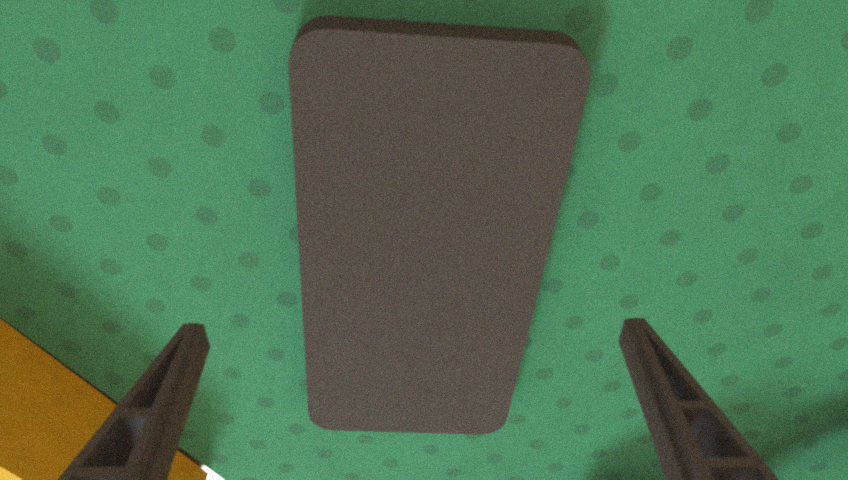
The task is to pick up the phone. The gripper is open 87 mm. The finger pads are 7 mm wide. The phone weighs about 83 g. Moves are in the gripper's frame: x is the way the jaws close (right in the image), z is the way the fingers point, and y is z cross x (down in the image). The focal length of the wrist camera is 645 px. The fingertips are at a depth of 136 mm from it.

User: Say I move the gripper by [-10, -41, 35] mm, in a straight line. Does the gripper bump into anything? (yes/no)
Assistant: no

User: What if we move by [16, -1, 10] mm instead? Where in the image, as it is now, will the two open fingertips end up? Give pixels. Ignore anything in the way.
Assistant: [289, 297] and [679, 293]
